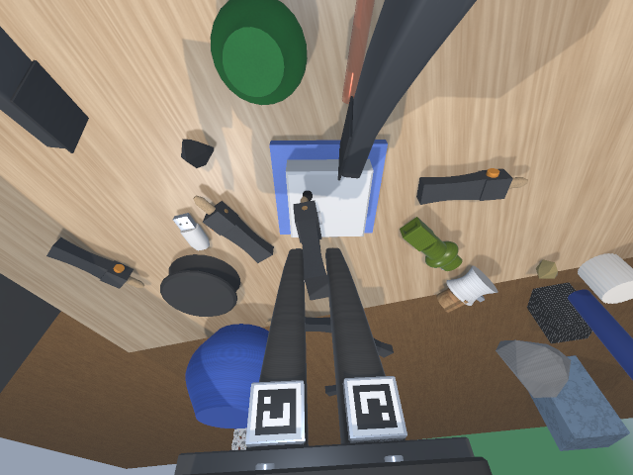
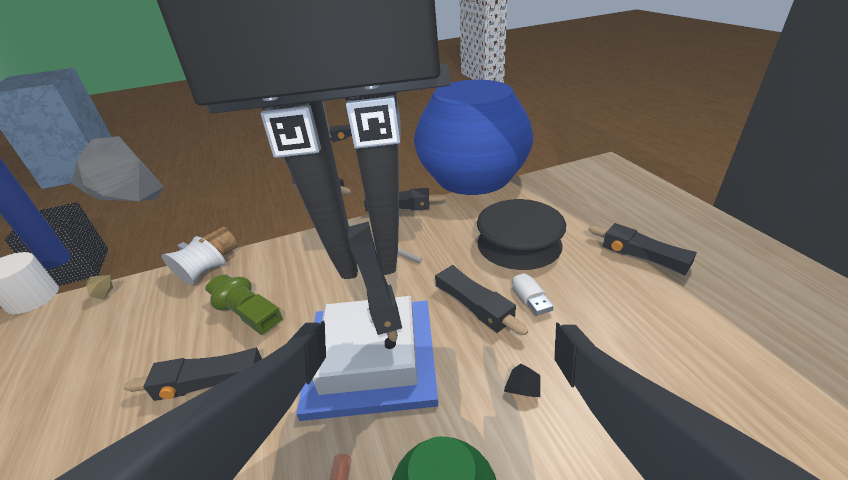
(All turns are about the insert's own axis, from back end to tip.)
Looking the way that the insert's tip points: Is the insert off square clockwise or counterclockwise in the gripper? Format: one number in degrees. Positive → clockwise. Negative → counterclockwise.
-9
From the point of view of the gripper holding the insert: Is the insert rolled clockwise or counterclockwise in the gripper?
counterclockwise
